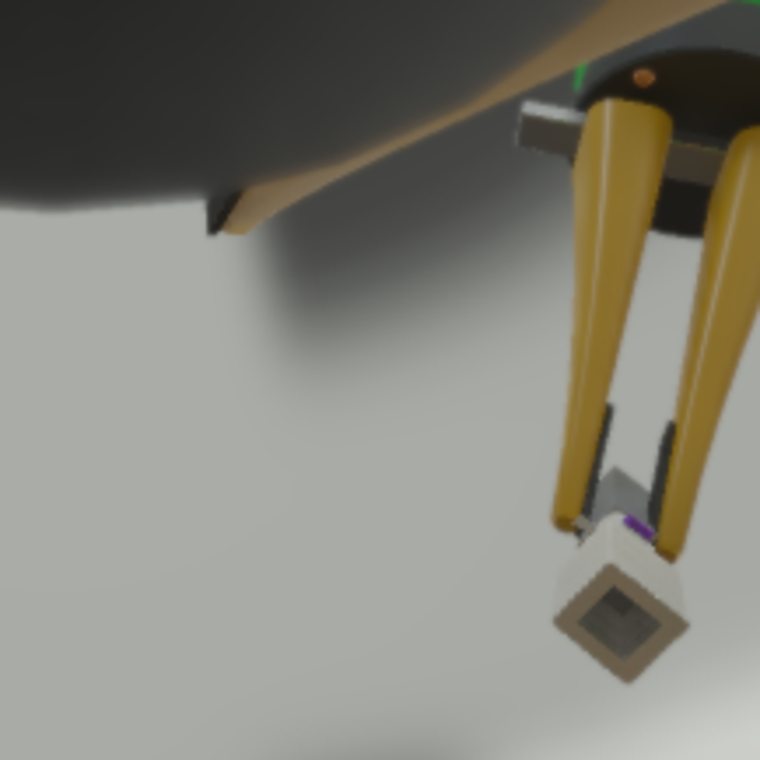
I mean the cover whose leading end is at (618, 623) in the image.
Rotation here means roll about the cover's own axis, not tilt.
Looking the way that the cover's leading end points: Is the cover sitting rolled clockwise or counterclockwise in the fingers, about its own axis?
counterclockwise
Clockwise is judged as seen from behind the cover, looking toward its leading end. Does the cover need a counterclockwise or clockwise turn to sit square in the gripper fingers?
clockwise
